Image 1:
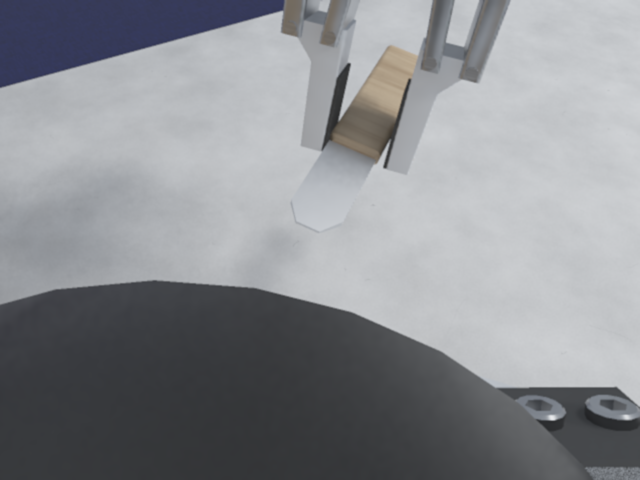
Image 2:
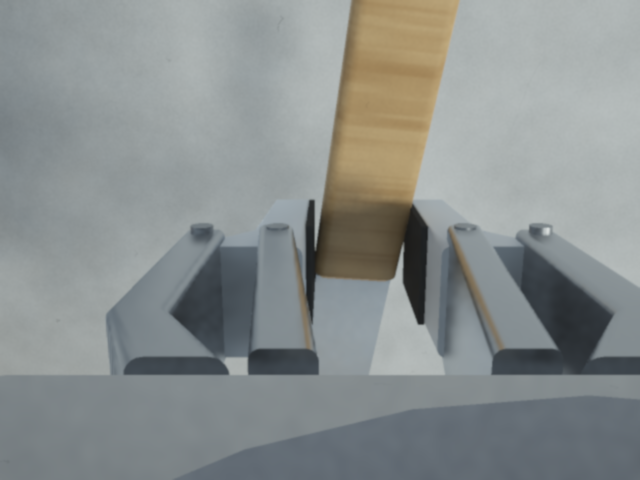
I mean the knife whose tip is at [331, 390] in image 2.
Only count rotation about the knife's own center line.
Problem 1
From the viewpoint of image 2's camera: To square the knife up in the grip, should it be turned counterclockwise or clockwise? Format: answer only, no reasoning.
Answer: clockwise
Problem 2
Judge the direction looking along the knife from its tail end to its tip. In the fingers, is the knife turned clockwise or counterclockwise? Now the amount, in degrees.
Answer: counterclockwise, 4°
